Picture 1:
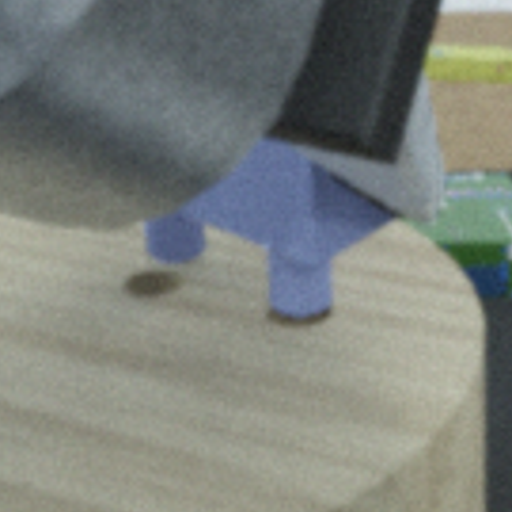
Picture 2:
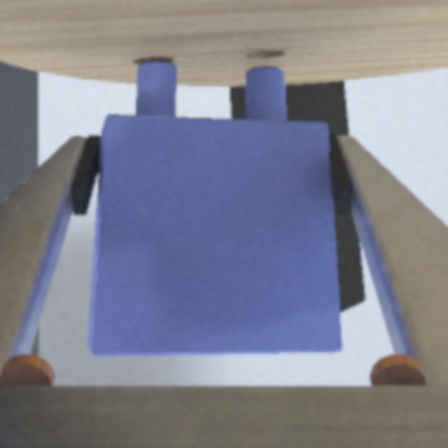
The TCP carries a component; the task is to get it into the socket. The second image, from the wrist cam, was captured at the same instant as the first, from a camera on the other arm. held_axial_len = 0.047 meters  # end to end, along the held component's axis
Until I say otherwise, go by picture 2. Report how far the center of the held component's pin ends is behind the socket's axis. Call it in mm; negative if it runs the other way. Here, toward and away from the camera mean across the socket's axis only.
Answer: +4
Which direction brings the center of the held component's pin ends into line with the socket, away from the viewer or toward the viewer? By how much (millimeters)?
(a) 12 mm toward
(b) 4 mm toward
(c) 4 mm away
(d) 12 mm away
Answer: b
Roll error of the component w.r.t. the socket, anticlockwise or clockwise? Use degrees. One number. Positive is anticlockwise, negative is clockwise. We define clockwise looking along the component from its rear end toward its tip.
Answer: -11
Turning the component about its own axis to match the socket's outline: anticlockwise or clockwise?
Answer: anticlockwise
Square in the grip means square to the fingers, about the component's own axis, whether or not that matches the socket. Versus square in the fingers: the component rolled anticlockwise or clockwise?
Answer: clockwise
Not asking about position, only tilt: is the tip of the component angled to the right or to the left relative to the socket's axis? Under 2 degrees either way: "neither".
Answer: right
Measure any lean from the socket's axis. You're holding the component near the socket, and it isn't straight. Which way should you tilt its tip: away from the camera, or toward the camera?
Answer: toward
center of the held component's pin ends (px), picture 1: (237, 276)
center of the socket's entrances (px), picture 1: (224, 297)
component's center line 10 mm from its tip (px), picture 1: (232, 201)
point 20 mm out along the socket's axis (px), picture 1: (211, 135)
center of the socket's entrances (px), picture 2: (209, 57)
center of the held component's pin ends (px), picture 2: (211, 67)
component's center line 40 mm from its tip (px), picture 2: (211, 305)
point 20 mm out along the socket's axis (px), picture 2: (215, 171)
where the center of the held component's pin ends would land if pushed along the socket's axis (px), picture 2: (211, 61)
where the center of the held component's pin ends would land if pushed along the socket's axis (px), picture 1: (238, 285)
